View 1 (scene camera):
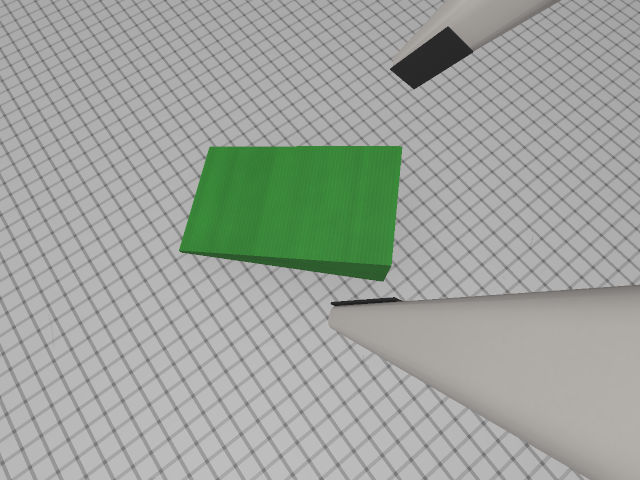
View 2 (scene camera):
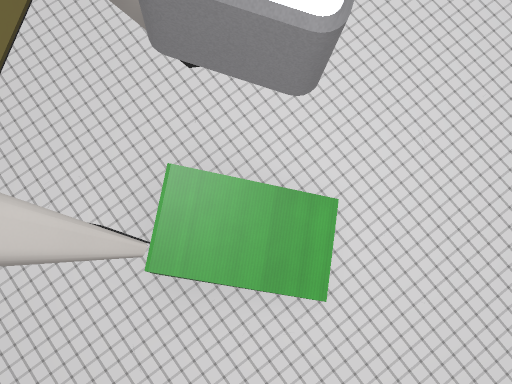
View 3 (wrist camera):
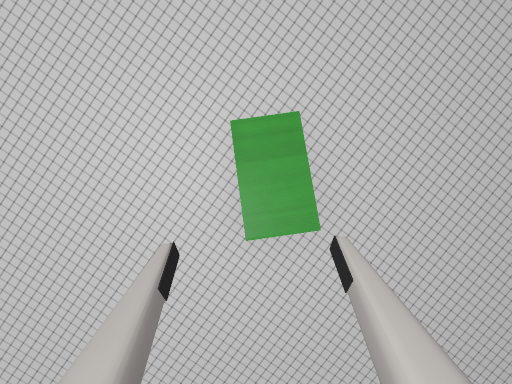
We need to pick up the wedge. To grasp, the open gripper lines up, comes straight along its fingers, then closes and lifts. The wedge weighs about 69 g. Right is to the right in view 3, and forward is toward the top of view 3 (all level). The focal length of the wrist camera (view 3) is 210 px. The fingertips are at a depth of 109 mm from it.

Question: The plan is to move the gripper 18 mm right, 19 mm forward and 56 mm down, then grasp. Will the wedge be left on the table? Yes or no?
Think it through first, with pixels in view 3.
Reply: Open fingertips: [225, 199] and [328, 195]
Their height above the table: 19 mm
Way in: clear.
The fingers overlap it by 5 mm from their tips.
Width at the pads: 58 mm
Once gripped, the pads press on it about 10° from head-on.
Weight: about 69 g
Center of mass: [275, 188]
The pads can hold that.
Answer: No

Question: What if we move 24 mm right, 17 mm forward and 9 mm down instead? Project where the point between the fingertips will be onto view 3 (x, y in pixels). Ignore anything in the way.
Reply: [297, 209]

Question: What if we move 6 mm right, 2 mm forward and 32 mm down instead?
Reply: [262, 226]

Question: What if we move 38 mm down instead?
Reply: [254, 227]

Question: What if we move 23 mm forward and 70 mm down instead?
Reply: [253, 190]

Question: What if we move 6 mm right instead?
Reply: [266, 245]
